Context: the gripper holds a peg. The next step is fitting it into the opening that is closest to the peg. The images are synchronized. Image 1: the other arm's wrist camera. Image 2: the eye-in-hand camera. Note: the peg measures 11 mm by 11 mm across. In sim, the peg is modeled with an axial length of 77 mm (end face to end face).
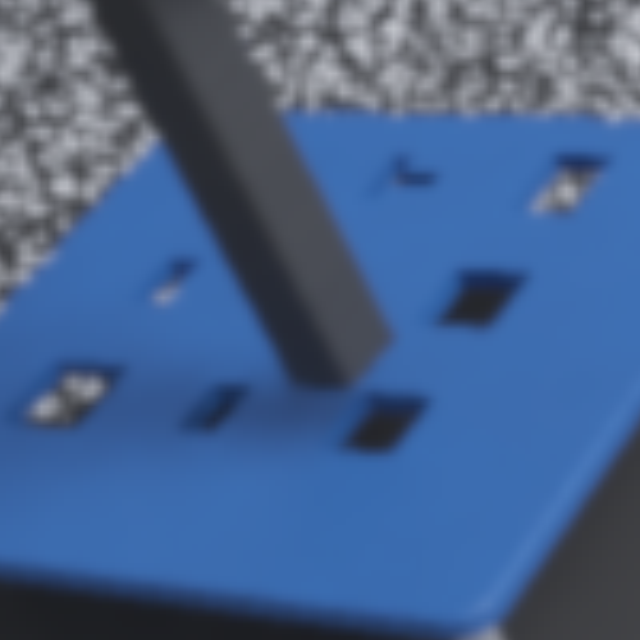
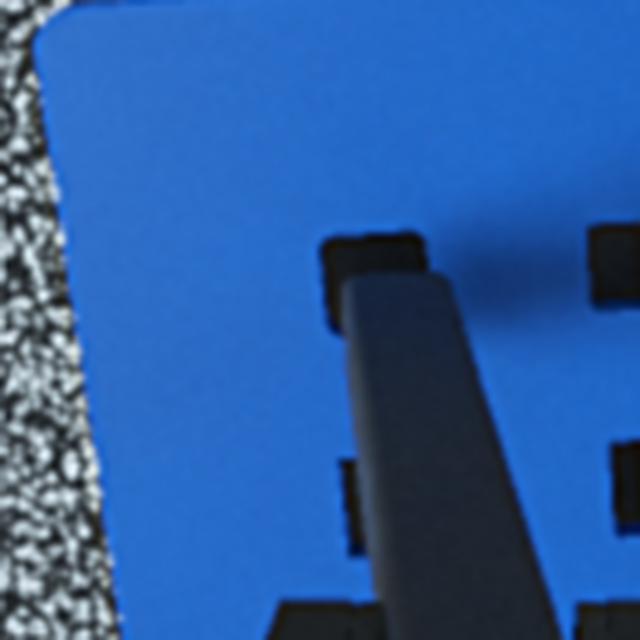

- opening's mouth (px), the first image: [375, 422]
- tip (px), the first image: [344, 363]
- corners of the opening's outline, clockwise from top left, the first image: [360, 390], [436, 396], [391, 456], [314, 448]
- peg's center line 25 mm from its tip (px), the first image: [255, 193]
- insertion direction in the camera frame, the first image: [0.30, 0.73, 0.61]
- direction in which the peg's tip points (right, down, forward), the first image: [0.40, 0.74, 0.54]
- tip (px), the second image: [397, 323]
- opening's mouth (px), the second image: [376, 284]
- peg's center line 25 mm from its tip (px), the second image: [419, 427]
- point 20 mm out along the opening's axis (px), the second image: [363, 358]
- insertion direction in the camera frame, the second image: [0.00, -0.27, 0.96]
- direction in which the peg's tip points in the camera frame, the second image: [-0.12, -0.26, 0.96]
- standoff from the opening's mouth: 7.9 mm
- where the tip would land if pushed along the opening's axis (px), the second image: [400, 296]
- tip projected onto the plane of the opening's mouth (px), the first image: [365, 413]
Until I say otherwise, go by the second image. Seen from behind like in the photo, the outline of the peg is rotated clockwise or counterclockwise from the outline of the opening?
clockwise
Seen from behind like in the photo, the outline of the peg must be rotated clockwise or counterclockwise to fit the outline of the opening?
counterclockwise
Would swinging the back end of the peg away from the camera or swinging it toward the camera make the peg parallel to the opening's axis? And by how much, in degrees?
1° away
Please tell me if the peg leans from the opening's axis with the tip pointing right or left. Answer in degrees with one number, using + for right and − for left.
-7
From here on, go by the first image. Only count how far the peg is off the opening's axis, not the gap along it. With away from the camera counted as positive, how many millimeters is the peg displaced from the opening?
2.8 mm
